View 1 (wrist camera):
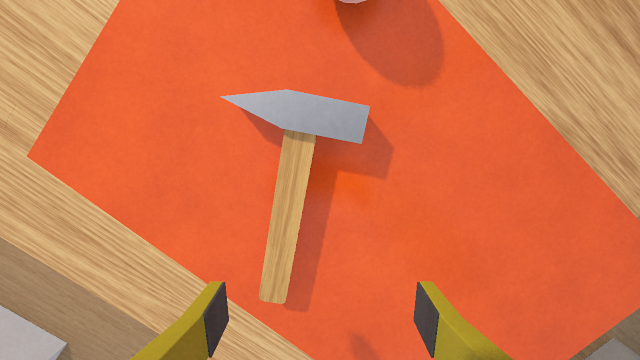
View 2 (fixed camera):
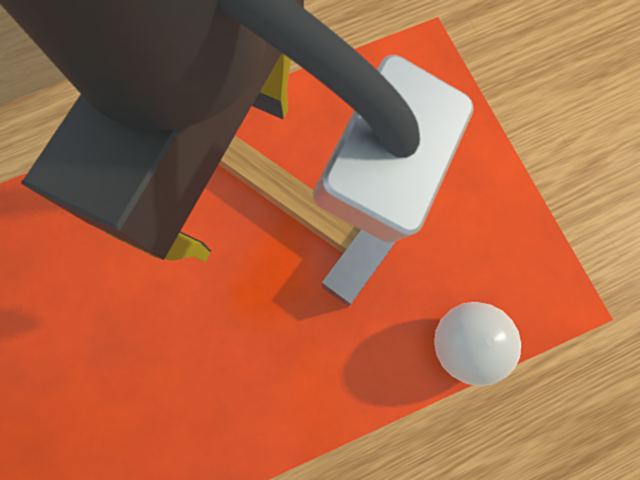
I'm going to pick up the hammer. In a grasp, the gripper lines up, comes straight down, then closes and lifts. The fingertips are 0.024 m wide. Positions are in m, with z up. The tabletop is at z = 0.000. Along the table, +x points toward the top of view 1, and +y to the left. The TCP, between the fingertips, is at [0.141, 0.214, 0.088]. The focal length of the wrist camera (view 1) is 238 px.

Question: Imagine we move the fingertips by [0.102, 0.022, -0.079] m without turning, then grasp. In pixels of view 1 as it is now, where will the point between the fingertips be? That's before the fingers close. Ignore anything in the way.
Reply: [291, 109]

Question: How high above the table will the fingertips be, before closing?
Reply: 0.009 m

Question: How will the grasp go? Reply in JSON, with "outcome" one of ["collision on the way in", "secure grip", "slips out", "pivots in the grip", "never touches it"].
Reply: {"outcome": "collision on the way in"}

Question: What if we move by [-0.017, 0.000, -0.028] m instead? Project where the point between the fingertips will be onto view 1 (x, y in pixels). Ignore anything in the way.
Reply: [321, 292]

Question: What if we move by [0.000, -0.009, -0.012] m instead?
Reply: [336, 286]

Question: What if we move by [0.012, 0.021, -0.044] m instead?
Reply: [290, 241]

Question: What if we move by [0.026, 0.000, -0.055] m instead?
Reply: [321, 215]
